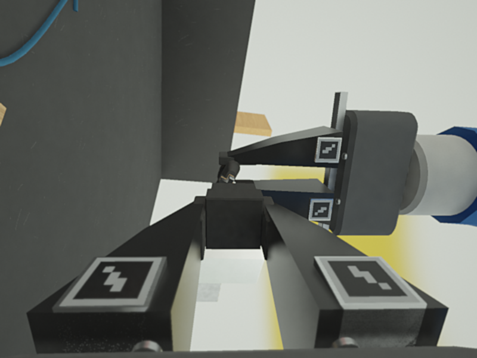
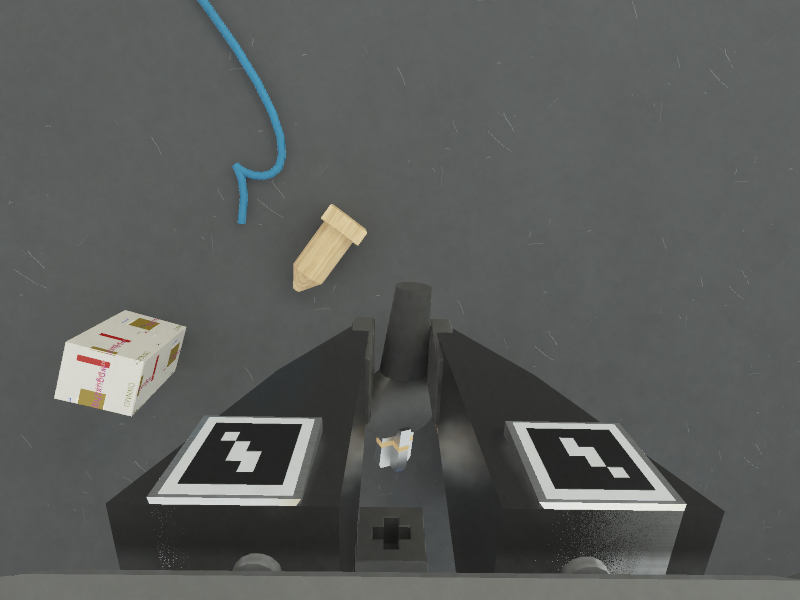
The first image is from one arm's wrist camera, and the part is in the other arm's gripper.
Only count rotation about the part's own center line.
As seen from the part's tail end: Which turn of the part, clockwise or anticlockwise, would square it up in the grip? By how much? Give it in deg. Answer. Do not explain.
29 deg clockwise
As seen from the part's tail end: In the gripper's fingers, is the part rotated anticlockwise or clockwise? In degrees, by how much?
29 deg anticlockwise
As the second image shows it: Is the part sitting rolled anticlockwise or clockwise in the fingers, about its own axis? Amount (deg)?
29 deg anticlockwise
